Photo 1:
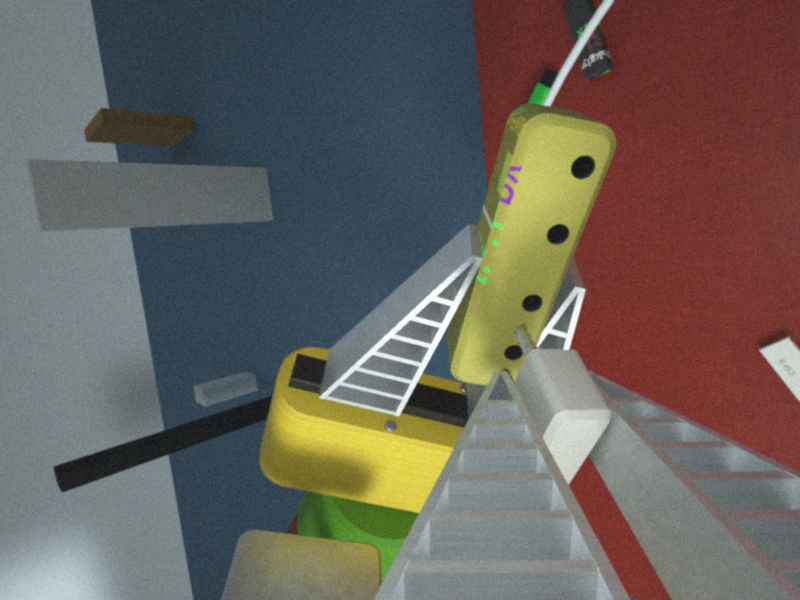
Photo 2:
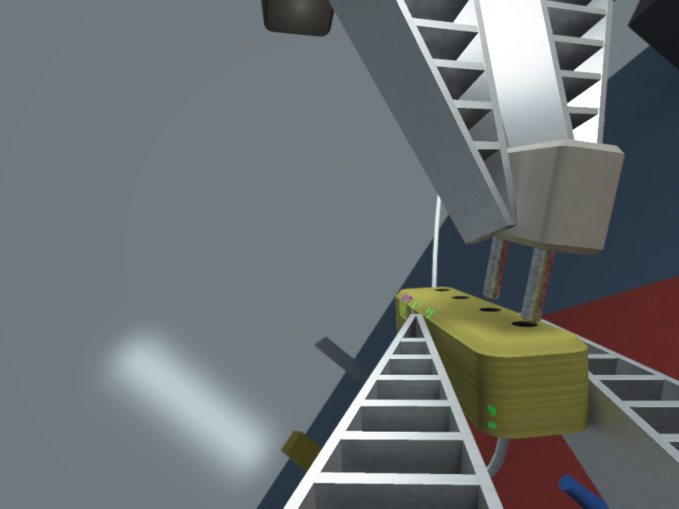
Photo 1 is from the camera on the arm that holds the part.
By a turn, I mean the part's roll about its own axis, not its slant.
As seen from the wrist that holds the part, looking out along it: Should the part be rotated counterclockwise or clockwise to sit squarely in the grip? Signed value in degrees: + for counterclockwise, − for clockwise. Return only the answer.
+10
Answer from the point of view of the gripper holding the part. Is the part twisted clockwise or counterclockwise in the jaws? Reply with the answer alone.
clockwise
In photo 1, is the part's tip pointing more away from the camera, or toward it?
away
